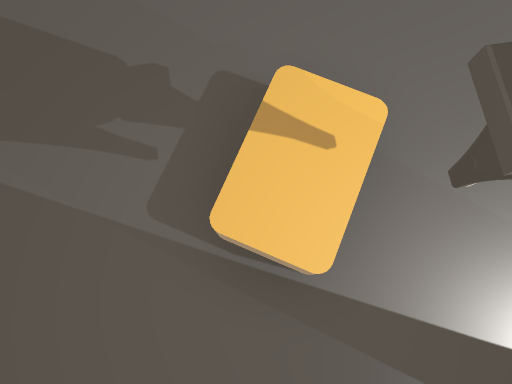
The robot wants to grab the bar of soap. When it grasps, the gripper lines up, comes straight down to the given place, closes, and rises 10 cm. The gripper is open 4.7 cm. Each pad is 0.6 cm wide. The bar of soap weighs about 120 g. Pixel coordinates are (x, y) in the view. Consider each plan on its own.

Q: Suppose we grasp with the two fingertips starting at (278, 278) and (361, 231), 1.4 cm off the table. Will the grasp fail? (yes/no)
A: yes

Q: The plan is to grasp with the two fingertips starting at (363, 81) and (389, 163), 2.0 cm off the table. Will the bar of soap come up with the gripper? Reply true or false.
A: false
